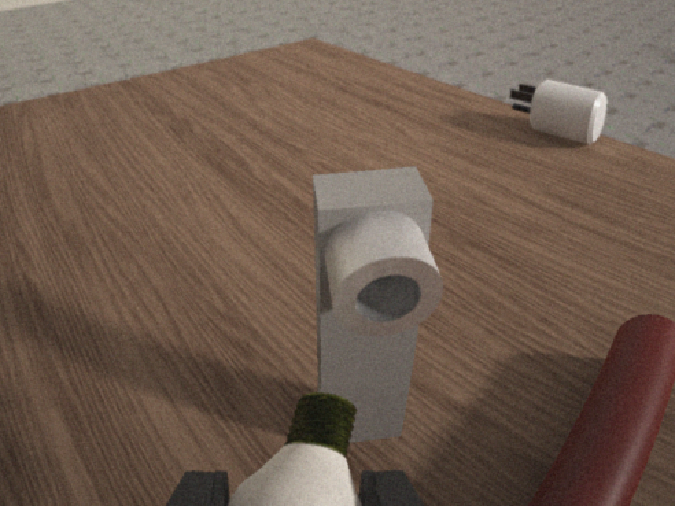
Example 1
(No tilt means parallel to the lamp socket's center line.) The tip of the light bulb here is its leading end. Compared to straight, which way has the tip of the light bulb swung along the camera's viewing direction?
Toward the camera
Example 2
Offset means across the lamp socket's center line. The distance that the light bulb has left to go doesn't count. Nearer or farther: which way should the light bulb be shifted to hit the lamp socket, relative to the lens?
Nearer
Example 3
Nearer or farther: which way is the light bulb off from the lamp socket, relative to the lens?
Farther
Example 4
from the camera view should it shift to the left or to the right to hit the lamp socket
to the right
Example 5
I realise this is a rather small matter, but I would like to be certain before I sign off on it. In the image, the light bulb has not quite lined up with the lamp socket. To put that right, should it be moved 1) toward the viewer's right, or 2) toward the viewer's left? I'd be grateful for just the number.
1
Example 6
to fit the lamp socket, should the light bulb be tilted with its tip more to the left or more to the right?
left
